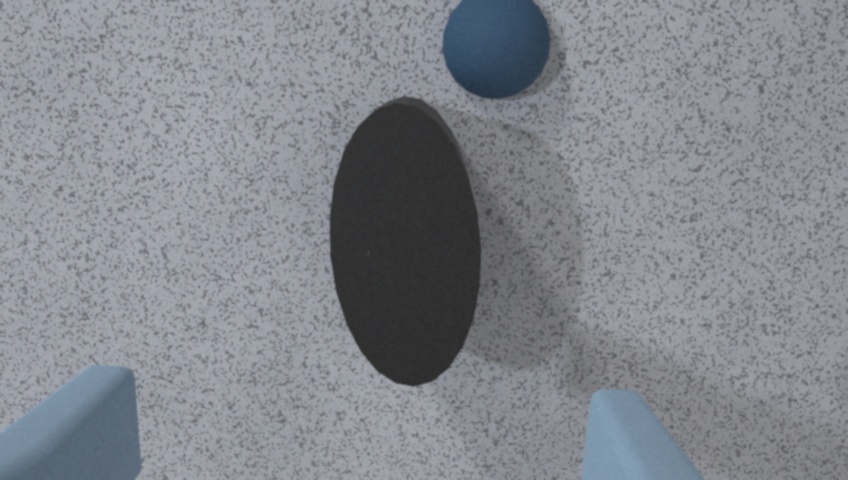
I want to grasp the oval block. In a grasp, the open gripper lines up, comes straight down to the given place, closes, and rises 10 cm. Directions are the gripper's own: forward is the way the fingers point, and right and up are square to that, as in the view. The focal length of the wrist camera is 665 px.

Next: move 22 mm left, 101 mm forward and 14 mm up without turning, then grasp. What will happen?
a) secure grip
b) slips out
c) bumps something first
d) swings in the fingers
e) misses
c

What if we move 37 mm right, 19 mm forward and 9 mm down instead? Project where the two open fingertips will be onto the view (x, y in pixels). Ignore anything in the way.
(374, 422) and (753, 440)

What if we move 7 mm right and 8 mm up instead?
(178, 382) and (634, 403)
